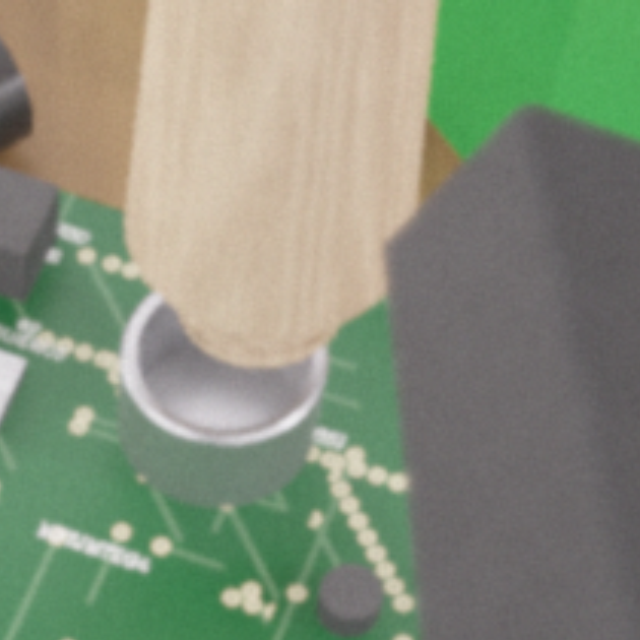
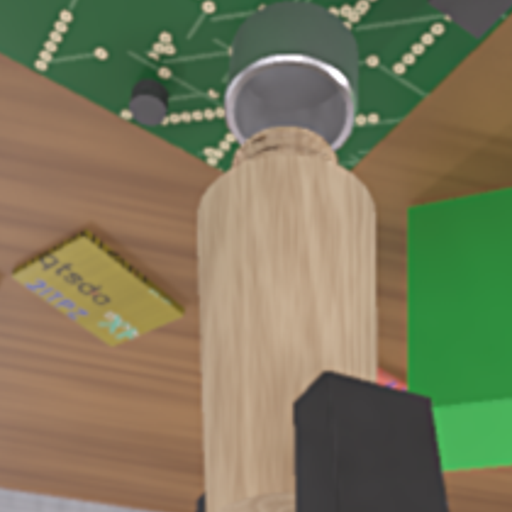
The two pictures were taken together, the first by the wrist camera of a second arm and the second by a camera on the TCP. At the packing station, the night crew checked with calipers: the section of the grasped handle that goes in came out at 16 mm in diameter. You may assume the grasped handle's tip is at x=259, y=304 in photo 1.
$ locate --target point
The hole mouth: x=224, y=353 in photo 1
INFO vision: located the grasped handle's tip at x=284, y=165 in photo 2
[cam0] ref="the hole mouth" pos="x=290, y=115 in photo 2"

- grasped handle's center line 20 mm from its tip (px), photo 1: x=276, y=151
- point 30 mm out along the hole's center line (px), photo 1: x=248, y=146
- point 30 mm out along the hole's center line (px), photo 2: x=277, y=274
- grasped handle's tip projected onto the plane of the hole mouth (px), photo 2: x=287, y=129
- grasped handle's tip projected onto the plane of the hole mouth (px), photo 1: x=253, y=350
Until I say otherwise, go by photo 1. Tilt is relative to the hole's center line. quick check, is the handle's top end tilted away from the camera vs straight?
yes
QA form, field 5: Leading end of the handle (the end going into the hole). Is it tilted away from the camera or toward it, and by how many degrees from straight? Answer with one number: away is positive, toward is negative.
-4.0°
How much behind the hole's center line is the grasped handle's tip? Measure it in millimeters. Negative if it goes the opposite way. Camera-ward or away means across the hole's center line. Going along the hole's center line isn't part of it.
+1
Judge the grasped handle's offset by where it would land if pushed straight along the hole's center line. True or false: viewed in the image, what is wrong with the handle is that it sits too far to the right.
True
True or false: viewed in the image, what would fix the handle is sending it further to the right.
False
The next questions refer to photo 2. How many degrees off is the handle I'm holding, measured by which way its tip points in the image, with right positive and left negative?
-4.1°
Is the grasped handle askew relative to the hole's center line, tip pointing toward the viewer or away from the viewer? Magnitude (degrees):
toward, 0.3°
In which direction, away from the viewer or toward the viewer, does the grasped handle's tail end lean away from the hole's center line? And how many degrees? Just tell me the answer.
away, 0.3°
